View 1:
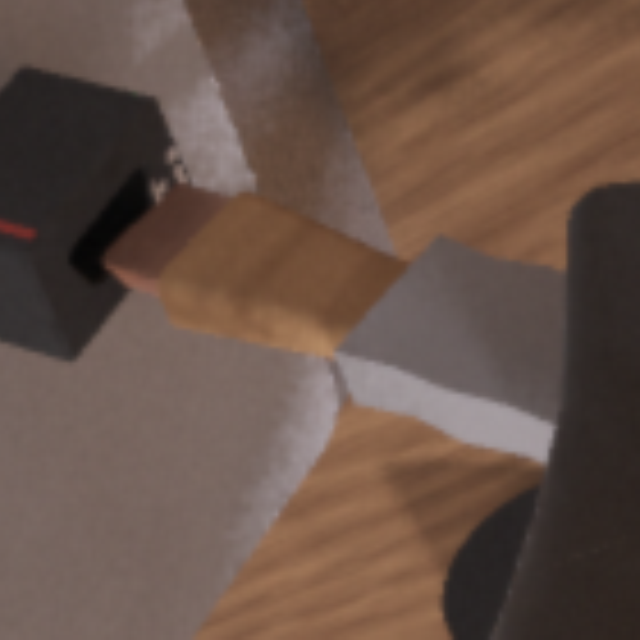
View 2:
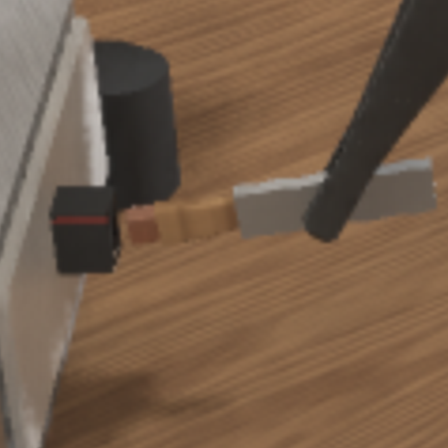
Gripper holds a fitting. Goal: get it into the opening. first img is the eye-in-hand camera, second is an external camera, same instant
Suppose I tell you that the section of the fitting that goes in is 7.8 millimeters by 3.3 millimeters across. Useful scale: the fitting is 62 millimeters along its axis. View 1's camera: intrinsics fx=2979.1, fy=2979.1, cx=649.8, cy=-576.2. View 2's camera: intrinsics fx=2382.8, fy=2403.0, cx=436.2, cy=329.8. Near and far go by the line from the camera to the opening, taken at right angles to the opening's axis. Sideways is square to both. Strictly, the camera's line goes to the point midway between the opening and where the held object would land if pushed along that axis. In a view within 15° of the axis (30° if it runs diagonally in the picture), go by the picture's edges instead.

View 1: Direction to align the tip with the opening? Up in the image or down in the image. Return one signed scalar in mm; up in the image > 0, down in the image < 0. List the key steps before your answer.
Tip at [148, 237], opening at [116, 229]
Gap along the axis ≈ 2.8 mm
Pushed straight in, it lands at [115, 228]
Its miss has a component of 0.3 px up in the image
Scale that way ≈ 15.92 px/mm
Offset = 0.3 / 15.92 = 0.0 mm
Final answer: 0.0
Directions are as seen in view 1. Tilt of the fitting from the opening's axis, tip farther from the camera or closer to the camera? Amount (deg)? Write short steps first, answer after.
If it were straight, the fitting would be seen about 53° from end-on
It's seen about 46° from end-on
Its tail end leans 53 - 46 = 7° closer to the camera, so its tip points farther from the camera
Final answer: Farther, 7°
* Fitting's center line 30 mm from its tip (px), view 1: [494, 348]
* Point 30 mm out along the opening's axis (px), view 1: [497, 332]
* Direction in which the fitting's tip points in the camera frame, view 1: [-0.79, -0.05, 0.62]
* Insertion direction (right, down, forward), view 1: [-0.86, -0.07, 0.51]
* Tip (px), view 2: [129, 229]
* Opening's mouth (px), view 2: [115, 230]
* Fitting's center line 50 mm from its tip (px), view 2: [374, 192]
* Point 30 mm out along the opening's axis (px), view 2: [263, 228]
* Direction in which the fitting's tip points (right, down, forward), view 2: [-0.99, 0.14, 0.02]
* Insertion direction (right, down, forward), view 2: [-1.00, 0.01, 0.03]
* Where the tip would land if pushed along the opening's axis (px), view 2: [115, 229]
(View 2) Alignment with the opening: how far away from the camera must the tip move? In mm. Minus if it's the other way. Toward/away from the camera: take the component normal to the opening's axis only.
-0.1
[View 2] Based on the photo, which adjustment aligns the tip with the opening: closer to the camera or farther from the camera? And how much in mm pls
Closer, 0.1 mm
